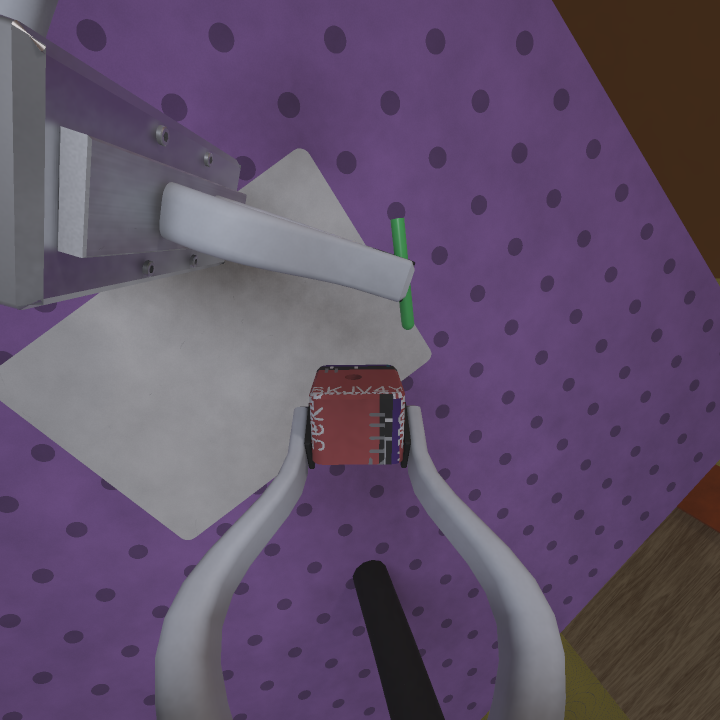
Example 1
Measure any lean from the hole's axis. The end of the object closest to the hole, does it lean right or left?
It leans right.

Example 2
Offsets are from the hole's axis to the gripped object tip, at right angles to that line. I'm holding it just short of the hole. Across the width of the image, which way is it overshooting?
To the right.

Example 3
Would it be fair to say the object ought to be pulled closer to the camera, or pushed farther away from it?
pulled

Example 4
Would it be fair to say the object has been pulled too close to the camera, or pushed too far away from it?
pushed
